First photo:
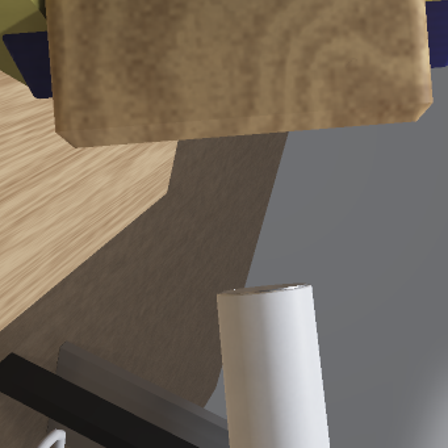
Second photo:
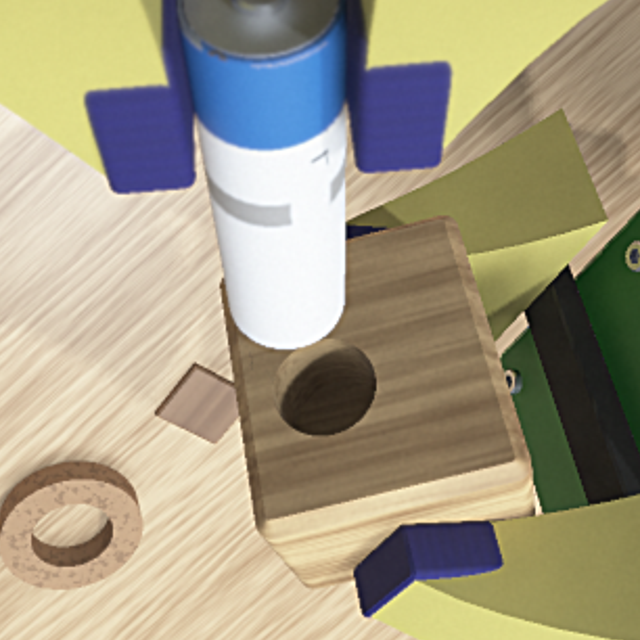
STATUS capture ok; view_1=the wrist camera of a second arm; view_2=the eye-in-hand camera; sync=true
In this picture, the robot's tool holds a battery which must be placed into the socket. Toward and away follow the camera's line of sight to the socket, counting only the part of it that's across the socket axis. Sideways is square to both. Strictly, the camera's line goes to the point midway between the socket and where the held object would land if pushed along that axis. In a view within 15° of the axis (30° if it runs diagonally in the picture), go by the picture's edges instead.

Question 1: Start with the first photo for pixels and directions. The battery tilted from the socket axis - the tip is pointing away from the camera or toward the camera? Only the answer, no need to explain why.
away
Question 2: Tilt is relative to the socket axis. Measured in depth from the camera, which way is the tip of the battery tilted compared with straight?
Away from the camera
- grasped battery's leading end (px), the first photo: [263, 287]
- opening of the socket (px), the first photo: [263, 133]
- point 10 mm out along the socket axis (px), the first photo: [268, 199]
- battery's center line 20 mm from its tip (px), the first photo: [278, 429]
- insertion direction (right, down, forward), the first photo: [-0.08, -1.00, 0.00]
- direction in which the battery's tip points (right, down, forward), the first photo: [-0.10, -0.98, 0.19]
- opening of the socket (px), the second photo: [324, 386]
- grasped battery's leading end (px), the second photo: [286, 298]
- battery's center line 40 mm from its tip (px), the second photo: [267, 79]
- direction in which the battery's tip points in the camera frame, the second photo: [0.04, 0.53, 0.85]
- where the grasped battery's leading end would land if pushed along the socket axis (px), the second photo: [323, 375]
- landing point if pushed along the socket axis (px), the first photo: [251, 134]
